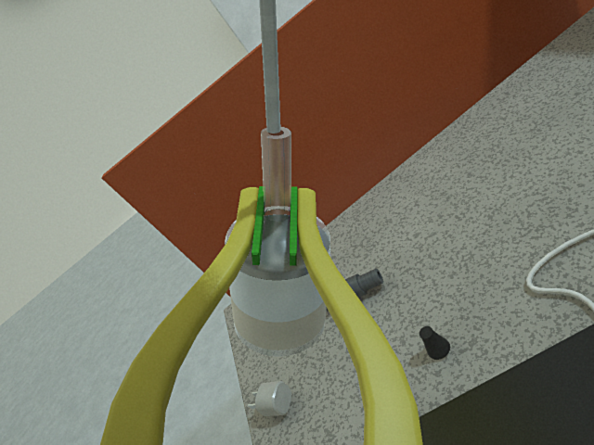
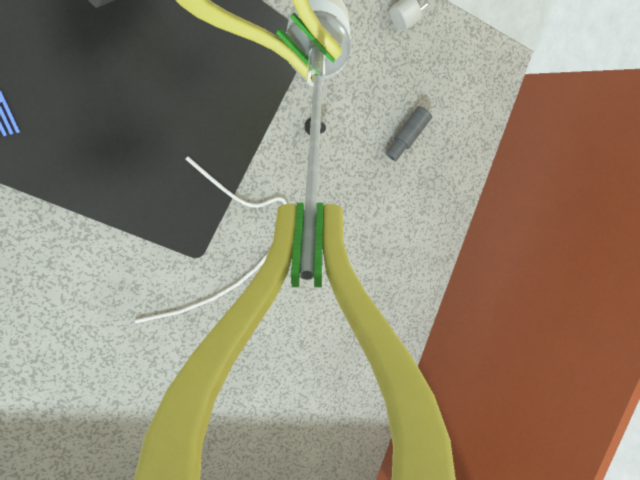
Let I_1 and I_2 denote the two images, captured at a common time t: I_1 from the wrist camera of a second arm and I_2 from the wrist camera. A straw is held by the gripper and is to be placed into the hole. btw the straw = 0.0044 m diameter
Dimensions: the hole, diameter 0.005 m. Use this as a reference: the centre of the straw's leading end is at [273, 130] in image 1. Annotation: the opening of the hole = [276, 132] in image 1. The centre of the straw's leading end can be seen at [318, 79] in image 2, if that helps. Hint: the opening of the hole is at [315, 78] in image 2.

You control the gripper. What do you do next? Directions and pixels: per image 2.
Shift the straw 1.4 mm left. Then push it straight in.
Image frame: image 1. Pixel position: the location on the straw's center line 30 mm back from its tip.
[268, 29]
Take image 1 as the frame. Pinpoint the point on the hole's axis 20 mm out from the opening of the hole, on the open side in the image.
[274, 67]
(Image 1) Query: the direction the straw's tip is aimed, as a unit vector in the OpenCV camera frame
[0.01, 0.81, 0.59]
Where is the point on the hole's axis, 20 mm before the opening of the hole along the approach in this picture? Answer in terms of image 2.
[314, 96]
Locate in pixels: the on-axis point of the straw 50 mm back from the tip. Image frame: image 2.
[315, 125]
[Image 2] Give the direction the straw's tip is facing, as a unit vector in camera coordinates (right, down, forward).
[0.01, -0.66, 0.75]
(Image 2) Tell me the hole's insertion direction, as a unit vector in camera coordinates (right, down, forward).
[0.02, -0.68, 0.73]
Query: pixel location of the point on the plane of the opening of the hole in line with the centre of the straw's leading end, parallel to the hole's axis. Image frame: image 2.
[318, 79]
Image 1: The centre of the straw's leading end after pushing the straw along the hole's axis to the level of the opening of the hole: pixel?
[273, 131]
